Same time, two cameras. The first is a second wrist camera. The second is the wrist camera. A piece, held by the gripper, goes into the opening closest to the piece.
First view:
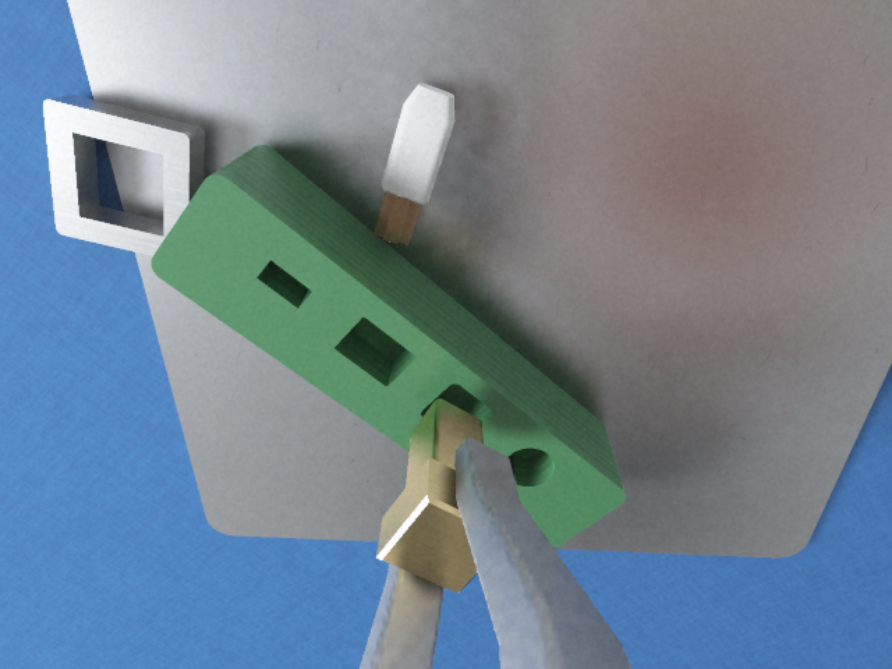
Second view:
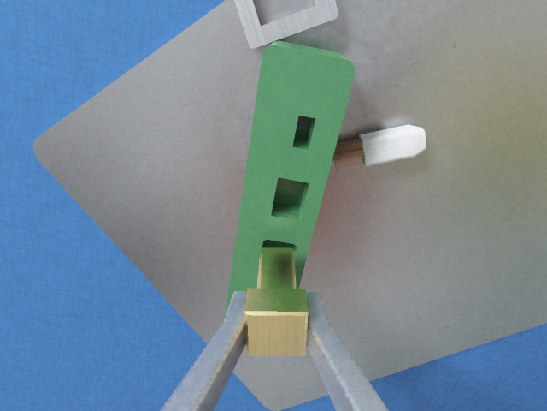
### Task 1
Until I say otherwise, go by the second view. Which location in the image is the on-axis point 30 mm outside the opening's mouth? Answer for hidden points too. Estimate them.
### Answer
(274, 294)

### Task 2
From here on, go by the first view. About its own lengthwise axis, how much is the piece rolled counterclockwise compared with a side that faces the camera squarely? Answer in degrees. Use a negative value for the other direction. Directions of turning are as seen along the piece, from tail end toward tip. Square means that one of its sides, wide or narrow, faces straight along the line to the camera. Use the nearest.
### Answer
-31

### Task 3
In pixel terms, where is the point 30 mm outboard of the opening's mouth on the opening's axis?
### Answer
(453, 480)

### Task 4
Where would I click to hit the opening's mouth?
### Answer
(456, 413)

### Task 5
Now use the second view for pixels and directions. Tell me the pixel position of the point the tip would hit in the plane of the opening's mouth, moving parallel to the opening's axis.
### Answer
(277, 250)

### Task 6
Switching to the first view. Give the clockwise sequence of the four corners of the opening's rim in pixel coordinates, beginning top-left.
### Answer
(417, 414), (454, 381), (495, 412), (458, 443)

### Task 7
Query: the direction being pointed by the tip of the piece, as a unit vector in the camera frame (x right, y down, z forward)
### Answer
[0.00, -0.47, 0.88]

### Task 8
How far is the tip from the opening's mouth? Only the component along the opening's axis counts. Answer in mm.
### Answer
10.0 mm

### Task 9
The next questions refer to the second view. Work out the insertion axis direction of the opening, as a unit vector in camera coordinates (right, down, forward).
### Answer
[0.05, -0.47, 0.88]

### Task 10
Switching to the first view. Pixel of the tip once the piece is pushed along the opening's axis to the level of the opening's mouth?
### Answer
(448, 408)

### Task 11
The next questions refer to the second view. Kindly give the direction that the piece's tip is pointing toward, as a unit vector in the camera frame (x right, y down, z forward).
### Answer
[0.00, -0.47, 0.88]

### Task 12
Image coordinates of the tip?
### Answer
(276, 261)

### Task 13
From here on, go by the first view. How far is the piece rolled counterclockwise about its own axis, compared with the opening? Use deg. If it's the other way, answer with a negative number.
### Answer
9

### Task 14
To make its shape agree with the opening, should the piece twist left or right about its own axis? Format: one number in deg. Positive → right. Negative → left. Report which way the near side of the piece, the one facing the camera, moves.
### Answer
9

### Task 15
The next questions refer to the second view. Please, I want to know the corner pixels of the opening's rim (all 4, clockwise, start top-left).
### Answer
(263, 238), (297, 244), (290, 271), (258, 266)

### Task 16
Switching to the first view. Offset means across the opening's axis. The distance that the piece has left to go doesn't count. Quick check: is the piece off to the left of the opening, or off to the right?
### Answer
It's off to the left.

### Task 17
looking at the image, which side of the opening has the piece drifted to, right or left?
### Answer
left

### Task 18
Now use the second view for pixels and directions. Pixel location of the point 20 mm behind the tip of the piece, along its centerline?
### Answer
(276, 289)

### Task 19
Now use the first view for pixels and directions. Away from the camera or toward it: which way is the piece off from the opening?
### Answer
toward

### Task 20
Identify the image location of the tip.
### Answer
(446, 428)

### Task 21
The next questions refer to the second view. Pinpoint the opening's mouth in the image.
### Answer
(277, 255)
